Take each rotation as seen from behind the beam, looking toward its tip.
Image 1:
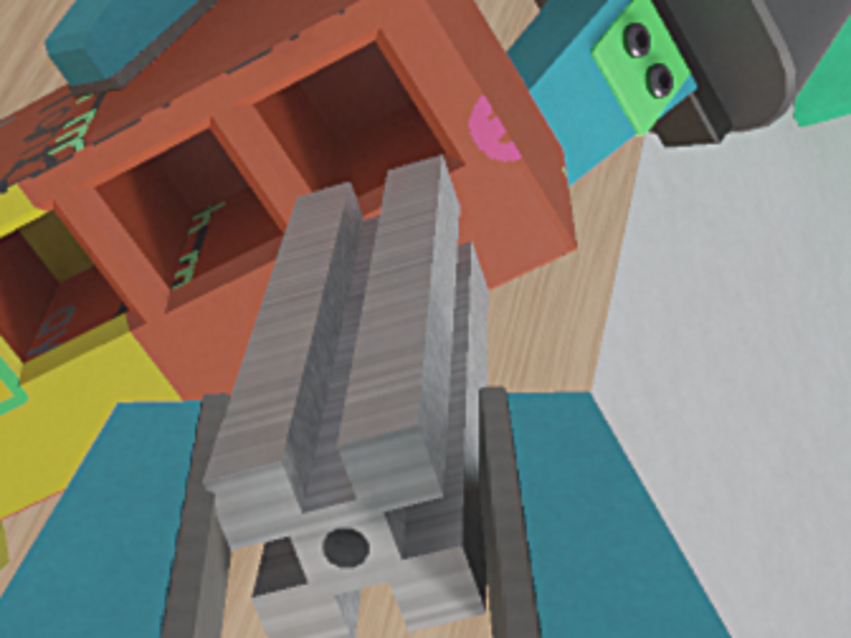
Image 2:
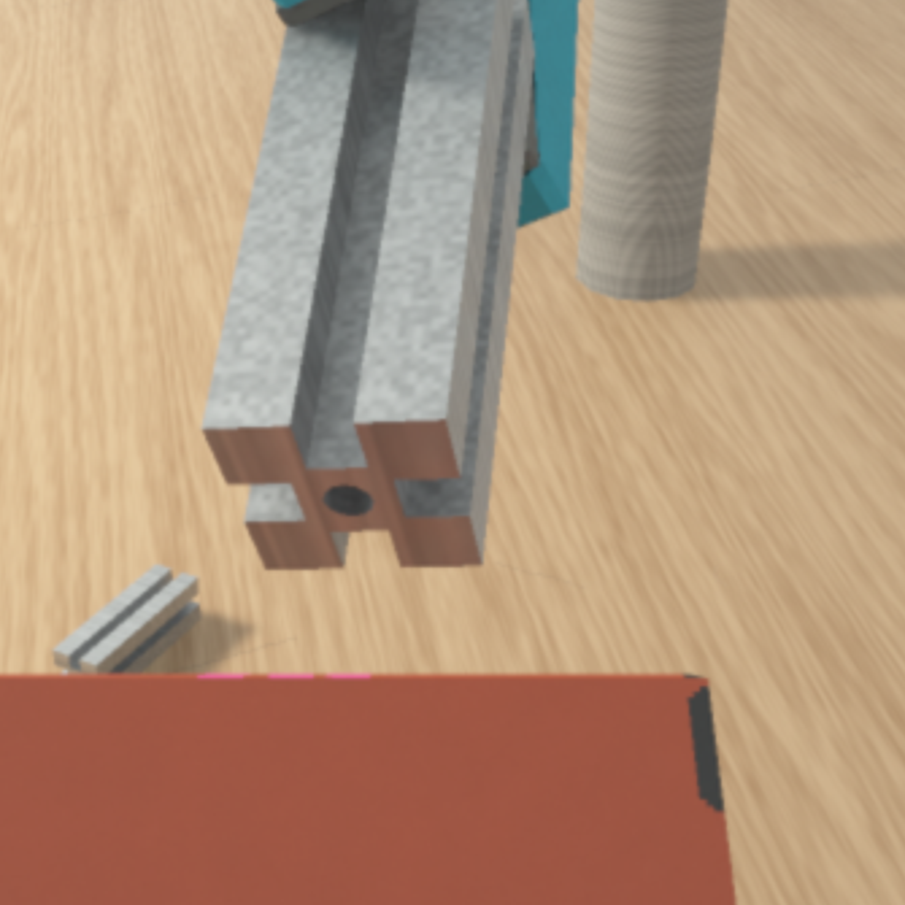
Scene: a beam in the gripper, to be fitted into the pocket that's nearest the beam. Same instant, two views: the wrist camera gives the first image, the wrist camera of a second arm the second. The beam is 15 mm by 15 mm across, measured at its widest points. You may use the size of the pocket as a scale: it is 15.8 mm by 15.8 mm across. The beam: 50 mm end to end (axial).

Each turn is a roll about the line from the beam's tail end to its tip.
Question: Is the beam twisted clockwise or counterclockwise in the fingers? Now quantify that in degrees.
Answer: 17 deg counterclockwise
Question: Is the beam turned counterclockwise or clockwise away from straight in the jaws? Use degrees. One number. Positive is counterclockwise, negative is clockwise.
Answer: 17
